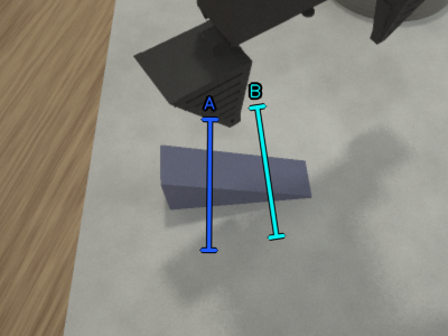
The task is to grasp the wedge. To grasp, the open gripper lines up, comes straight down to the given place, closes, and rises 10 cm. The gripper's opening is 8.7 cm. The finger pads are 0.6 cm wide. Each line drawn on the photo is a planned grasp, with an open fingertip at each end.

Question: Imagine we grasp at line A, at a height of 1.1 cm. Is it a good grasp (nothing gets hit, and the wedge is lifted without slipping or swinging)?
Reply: Yes.
